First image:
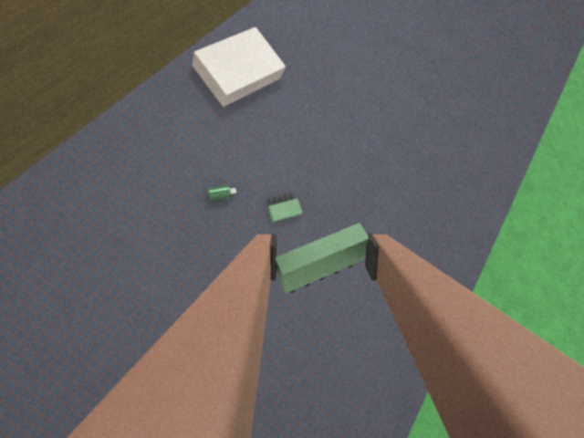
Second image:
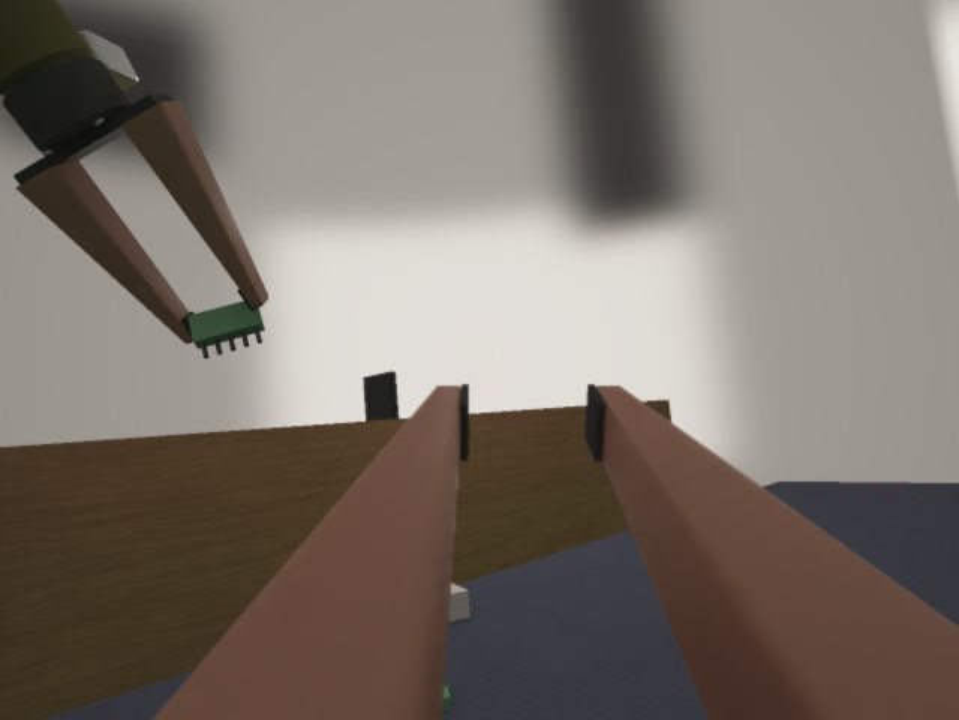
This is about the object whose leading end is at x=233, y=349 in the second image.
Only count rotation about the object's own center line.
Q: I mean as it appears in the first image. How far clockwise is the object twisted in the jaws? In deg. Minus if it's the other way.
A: -23.5
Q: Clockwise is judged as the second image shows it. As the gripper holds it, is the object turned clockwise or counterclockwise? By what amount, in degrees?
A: clockwise, 23.5°
